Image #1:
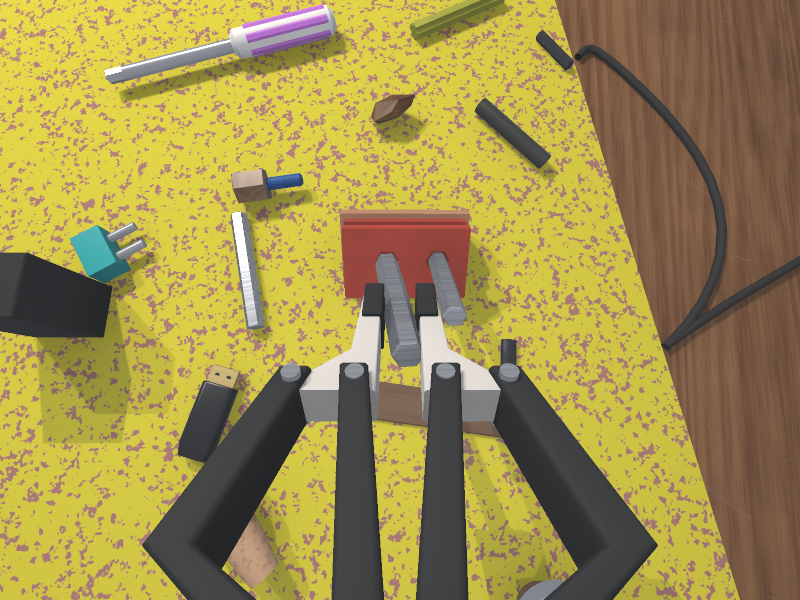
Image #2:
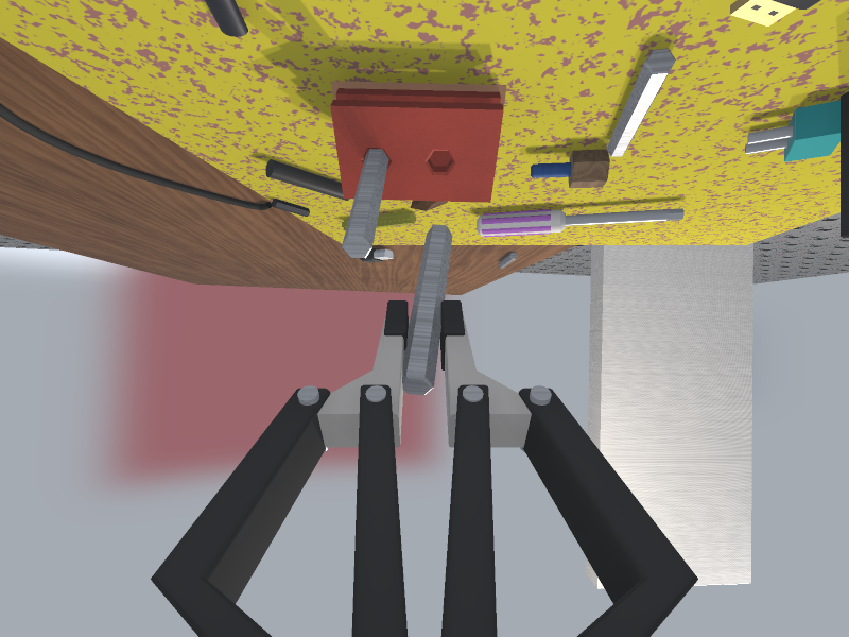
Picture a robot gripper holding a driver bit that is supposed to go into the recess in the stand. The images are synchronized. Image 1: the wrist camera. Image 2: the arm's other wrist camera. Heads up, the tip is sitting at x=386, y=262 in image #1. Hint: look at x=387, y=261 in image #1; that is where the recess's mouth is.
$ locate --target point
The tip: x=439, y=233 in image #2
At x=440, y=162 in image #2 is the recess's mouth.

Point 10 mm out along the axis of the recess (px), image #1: x=387, y=269
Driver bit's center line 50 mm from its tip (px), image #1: x=400, y=322
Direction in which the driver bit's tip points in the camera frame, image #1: [-0.12, -0.46, 0.88]
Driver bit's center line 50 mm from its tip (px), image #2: x=423, y=336
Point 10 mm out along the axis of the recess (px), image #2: x=440, y=175
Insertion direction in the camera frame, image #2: [0.03, -0.73, 0.68]
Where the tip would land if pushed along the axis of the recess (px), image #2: x=440, y=189
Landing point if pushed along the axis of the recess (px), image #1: x=386, y=239
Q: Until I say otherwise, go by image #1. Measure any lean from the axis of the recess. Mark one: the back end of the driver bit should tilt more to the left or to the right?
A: left
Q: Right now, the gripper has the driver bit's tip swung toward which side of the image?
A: Left
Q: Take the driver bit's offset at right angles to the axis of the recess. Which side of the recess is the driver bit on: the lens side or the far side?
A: the lens side
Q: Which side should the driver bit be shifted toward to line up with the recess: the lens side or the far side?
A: the far side
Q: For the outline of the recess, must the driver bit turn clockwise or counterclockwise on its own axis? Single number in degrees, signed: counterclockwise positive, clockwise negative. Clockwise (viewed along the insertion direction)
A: -1
